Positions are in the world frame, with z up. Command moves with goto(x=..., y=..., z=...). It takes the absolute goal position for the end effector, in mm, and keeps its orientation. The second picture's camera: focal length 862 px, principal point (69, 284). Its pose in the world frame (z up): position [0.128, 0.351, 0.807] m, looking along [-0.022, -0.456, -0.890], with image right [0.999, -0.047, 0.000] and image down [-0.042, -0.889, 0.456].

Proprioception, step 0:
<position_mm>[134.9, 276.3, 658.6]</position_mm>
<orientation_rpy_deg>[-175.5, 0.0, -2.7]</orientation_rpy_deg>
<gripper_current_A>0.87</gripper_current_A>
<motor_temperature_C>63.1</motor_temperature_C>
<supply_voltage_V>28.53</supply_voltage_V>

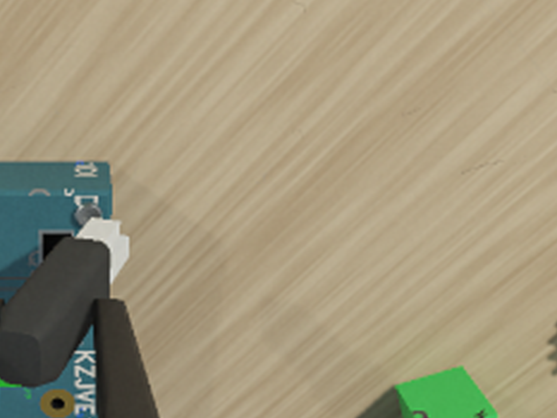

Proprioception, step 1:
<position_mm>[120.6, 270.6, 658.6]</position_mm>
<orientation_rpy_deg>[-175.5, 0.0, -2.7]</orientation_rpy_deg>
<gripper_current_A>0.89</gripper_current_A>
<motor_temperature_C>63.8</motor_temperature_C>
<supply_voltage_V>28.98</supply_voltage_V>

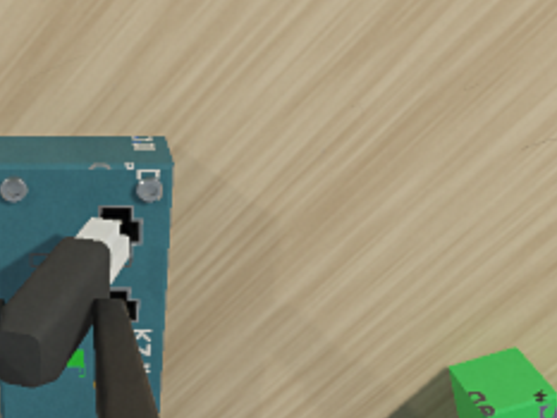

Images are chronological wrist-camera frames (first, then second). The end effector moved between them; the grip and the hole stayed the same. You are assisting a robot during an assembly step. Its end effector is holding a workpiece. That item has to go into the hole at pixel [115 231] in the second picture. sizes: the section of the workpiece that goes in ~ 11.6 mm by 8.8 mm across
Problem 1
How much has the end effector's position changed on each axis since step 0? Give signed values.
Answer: [-14.3, -5.7, 0.0]
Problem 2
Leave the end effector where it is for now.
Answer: goto(x=120.6, y=270.6, z=658.6)
